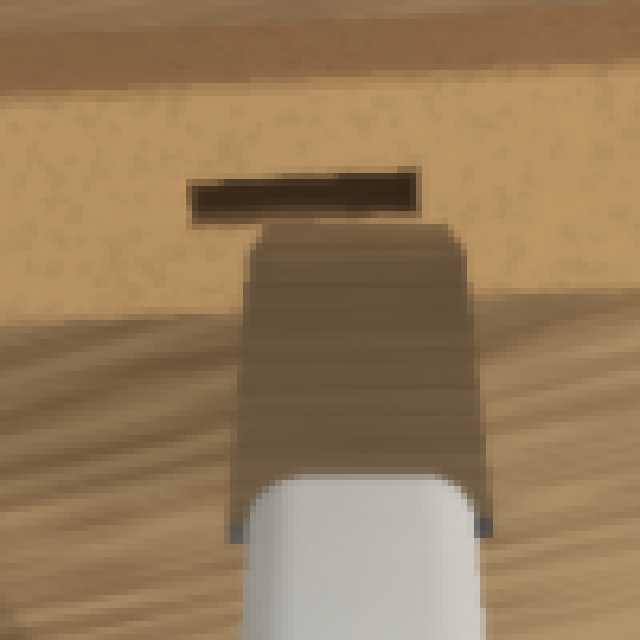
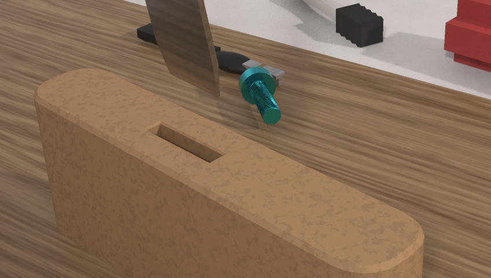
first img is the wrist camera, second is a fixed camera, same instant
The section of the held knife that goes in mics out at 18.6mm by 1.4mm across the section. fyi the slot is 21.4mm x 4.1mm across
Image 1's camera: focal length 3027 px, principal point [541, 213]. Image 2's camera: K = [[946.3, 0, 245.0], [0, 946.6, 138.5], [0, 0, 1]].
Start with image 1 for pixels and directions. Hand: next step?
Swing the held knife's back end 10° up in the image, pivoting on its tip. Roll it 2° counterclockwise, as seen from its back end. Shift the held knife 4.9 mm left. Then slide it straight in.
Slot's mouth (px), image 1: [302, 199]
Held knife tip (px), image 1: [355, 227]
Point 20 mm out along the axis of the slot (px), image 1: [299, 244]
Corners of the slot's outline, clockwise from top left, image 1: [185, 183], [416, 170], [418, 214], [188, 227]
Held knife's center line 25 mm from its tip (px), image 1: [357, 342]
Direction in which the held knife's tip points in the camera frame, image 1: [-0.06, -0.37, 0.93]
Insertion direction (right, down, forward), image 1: [-0.06, -0.20, 0.98]
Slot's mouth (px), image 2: [184, 140]
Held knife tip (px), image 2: [194, 84]
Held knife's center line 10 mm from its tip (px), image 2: [184, 44]
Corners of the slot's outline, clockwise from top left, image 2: [146, 128], [160, 121], [223, 153], [209, 161]
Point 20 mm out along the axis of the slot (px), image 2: [176, 59]
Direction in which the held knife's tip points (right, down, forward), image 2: [0.18, 0.79, 0.59]
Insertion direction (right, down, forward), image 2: [0.05, 0.86, 0.50]
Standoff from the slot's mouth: 15.5 mm
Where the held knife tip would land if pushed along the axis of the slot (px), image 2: [199, 147]
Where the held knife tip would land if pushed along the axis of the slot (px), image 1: [355, 193]
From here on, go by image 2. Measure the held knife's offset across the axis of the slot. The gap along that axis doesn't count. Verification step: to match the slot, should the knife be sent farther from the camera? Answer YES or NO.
YES
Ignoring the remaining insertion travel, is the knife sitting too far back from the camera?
No.
